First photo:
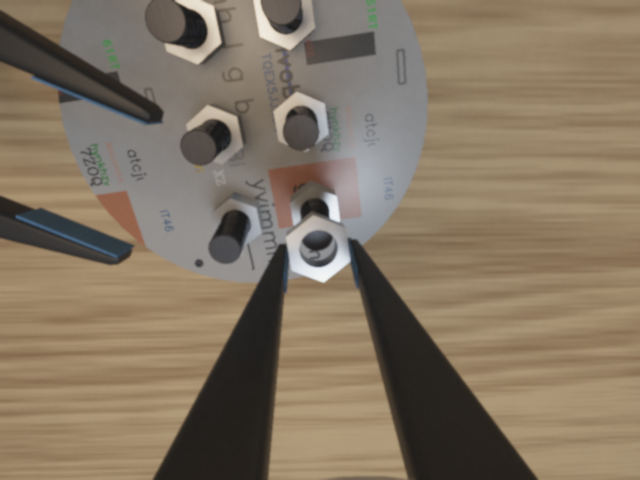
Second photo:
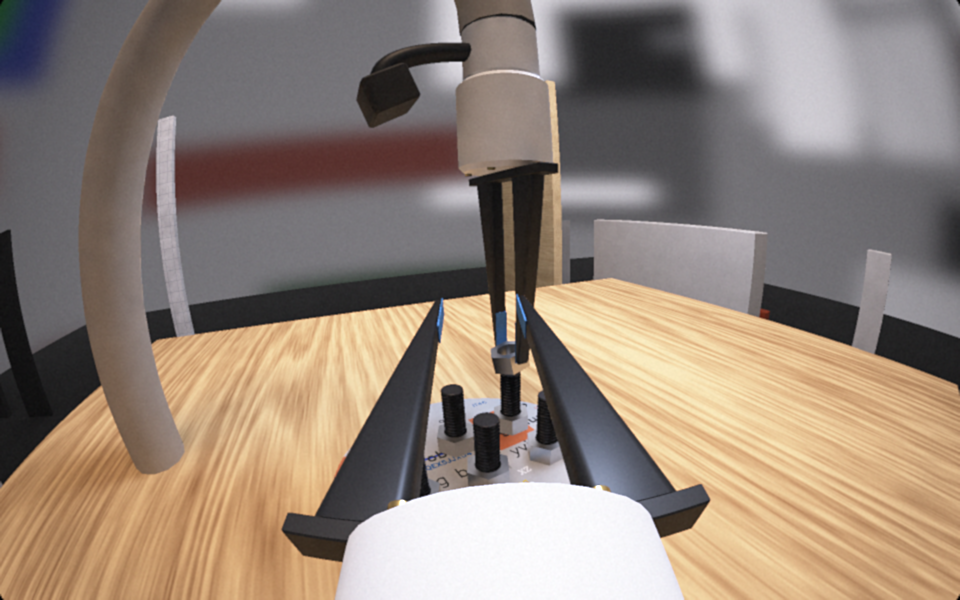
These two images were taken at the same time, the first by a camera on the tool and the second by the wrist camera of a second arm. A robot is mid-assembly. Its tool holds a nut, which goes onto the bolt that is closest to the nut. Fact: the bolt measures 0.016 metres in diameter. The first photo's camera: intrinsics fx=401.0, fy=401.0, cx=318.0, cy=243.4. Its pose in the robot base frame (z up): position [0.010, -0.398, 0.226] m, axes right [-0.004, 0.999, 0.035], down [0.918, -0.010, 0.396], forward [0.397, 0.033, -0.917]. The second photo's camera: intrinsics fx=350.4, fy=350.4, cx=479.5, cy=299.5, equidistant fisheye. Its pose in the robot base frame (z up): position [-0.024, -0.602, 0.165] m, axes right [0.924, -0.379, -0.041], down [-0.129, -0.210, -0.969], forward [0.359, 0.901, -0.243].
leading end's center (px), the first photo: (316, 242)
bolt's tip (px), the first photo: (317, 236)
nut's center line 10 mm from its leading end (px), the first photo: (318, 247)
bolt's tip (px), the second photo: (510, 371)
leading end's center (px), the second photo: (511, 365)
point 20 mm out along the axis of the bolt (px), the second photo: (510, 346)
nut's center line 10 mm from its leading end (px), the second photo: (509, 353)
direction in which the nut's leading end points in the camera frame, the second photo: [0.23, 0.93, 0.29]
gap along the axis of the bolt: 0.0045 m
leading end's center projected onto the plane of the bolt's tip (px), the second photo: (511, 370)
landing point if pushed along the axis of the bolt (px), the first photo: (316, 238)
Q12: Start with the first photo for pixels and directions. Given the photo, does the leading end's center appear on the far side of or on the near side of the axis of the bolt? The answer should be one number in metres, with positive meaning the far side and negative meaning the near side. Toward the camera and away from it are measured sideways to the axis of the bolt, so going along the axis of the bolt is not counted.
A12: +0.0011
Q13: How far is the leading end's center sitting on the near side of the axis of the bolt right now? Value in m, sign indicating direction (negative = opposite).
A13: -0.0011
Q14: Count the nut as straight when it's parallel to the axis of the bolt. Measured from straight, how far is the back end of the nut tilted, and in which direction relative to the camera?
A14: 11°, toward the camera
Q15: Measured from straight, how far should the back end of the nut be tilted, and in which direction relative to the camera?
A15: 11°, away from the camera
